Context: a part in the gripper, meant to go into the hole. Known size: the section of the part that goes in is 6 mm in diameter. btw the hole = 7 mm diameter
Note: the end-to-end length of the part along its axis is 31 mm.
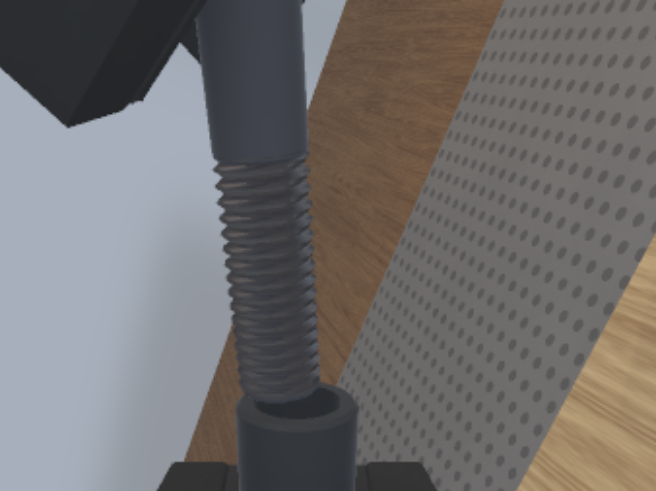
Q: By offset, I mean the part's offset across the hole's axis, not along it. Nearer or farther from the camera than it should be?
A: nearer
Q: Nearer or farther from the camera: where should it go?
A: farther
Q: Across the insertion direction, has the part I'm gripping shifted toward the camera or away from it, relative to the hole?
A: It has shifted toward the camera.
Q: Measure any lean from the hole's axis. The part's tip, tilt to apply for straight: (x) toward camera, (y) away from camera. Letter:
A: x
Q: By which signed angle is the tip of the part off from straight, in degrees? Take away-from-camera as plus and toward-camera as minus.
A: +6°
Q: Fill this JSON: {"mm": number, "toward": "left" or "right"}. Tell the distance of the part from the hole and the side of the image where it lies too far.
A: {"mm": 1.2, "toward": "left"}
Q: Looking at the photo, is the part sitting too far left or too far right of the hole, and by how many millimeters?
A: Too far left, 1.2 mm
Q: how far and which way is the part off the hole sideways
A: 1.2 mm left
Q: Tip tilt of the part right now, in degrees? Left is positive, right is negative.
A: -4°
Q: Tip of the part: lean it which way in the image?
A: Left
